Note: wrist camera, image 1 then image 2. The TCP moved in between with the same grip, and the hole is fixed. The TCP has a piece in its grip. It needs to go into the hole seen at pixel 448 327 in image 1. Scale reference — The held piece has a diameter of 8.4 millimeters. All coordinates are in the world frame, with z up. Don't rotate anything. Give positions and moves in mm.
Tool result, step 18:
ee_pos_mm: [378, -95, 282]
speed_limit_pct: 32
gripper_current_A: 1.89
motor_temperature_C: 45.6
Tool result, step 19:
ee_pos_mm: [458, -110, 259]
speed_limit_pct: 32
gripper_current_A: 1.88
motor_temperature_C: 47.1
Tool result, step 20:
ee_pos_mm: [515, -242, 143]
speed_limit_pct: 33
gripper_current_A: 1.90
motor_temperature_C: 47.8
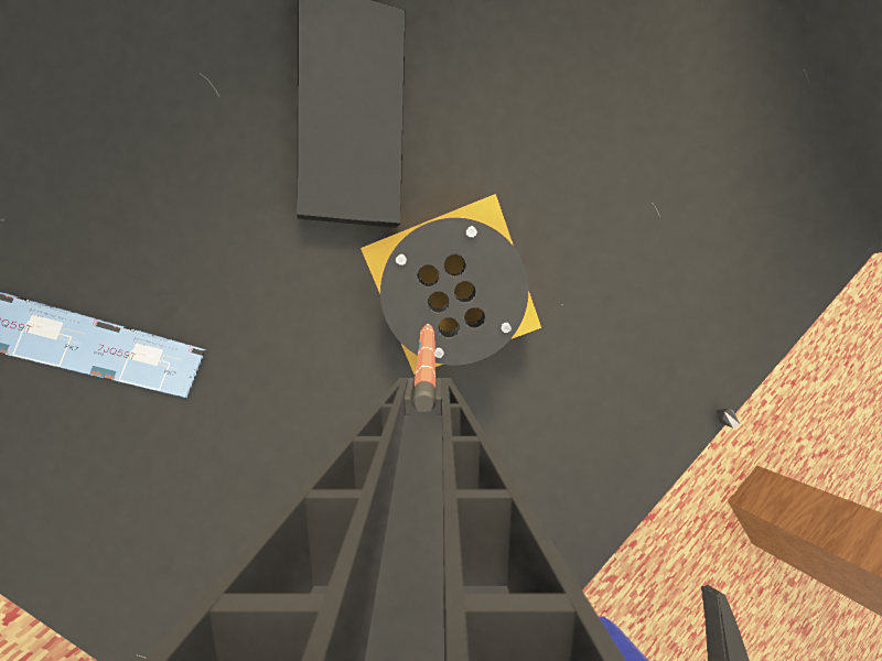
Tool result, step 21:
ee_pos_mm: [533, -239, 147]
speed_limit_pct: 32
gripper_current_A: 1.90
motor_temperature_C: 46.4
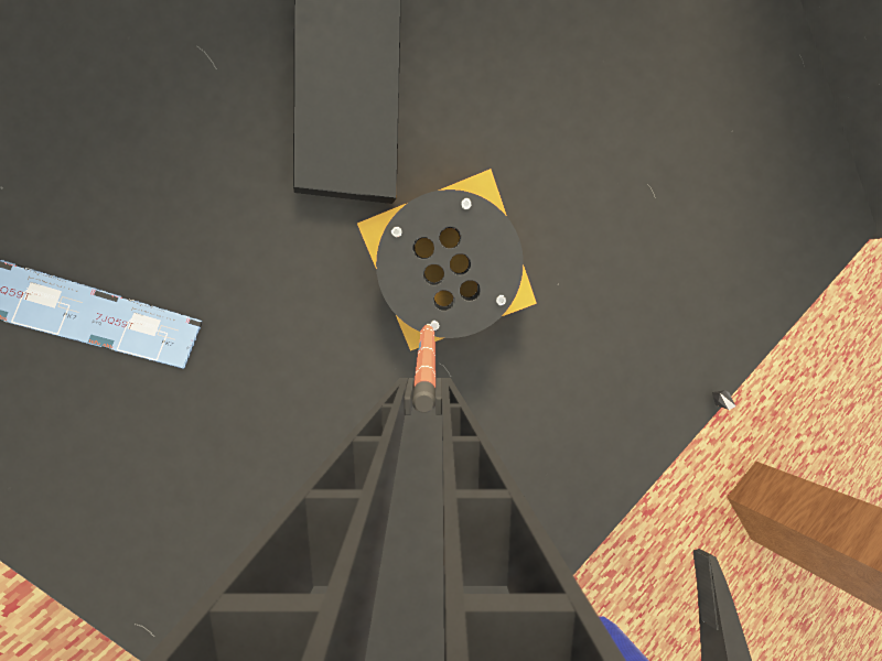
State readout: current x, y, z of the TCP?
[533, -239, 147]

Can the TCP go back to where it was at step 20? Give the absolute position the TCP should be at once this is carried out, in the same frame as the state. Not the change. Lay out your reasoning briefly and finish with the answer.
Now at [533, -239, 147]
Move by [-18, -3, -4]
x: 533 - 18 = 515
y: -239 - 3 = -242
z: 147 - 4 = 143
=> [515, -242, 143]
